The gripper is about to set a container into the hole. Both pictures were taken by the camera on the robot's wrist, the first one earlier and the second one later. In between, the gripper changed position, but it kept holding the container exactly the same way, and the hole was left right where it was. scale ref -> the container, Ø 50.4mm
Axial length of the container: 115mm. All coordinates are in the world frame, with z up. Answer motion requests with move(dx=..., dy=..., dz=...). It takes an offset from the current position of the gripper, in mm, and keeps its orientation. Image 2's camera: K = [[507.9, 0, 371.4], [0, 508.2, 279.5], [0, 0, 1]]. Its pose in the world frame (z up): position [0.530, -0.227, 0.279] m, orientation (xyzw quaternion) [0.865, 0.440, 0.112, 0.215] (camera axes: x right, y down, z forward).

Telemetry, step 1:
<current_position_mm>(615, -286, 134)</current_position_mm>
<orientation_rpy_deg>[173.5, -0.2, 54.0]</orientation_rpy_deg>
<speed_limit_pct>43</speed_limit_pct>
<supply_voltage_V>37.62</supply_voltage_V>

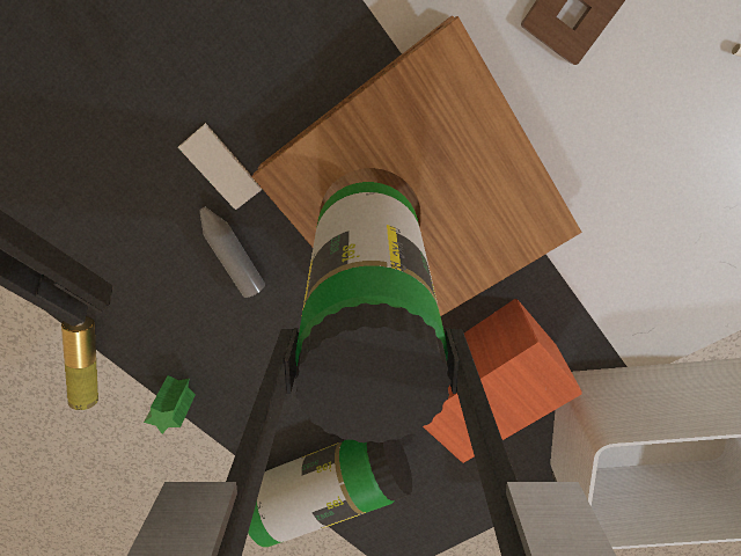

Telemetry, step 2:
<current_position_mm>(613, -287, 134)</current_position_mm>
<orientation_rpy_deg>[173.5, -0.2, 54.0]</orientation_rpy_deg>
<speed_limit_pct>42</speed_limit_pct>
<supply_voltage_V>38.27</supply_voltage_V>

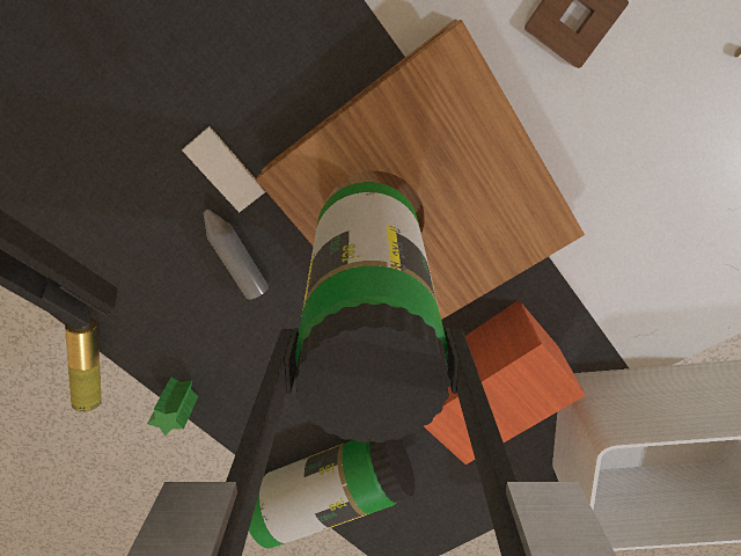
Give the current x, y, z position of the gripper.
(613, -287, 134)
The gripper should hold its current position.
move(dx=0, dy=0, dz=0)
